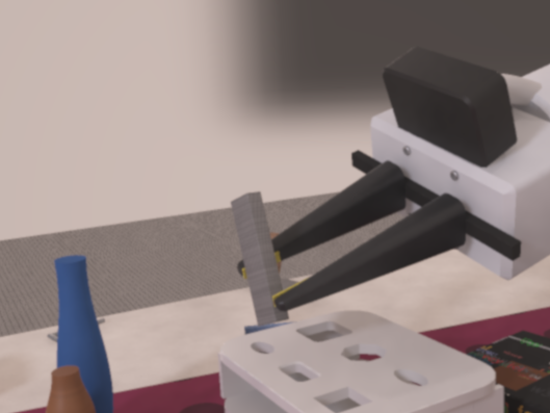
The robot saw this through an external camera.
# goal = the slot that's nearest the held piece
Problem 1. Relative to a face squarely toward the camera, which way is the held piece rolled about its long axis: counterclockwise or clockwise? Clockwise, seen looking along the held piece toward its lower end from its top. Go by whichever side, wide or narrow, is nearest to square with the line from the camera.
Counterclockwise
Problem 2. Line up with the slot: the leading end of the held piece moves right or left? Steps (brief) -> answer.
Lower end at (273, 322), slot at (299, 371)
Gap along the axis ≈ 21.9 mm
Pushed straight in, it lands at (276, 369)
Its miss has a component of 22.5 px left
Scale that way ≈ 2.25 px/mm
Offset = 22.5 / 2.25 = 10.0 mm
Answer: Right
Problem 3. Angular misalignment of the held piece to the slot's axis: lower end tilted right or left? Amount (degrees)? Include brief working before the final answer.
Lower end at (273, 322)
50 mm back along its center line: (249, 213)
If it were straight, that would be at (266, 212)
The difference has a component of 18.8 px left
At about 2.29 px/mm, that's 18.8 / 2.29 = 8.2 mm
Its top leans asin(8.2 / 50) = 9° that way, so its lower end points right
Answer: 9° right
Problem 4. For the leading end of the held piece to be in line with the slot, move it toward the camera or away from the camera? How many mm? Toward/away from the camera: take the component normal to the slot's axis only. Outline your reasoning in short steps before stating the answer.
Lower end at (273, 322), slot at (299, 371)
Gap along the axis ≈ 21.9 mm
Pushed straight in, it lands at (276, 369)
Its miss has a component of 3.7 px away from the camera
Scale that way ≈ 0.91 px/mm
Offset = 3.7 / 0.91 = 4.1 mm
Answer: 4.1 mm toward
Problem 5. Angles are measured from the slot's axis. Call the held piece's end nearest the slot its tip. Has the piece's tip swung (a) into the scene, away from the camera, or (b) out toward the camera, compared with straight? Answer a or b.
b
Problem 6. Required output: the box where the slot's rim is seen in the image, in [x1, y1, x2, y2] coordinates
[277, 361, 320, 382]
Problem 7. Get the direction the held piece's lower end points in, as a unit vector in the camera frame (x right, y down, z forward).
[0.23, 0.97, -0.12]
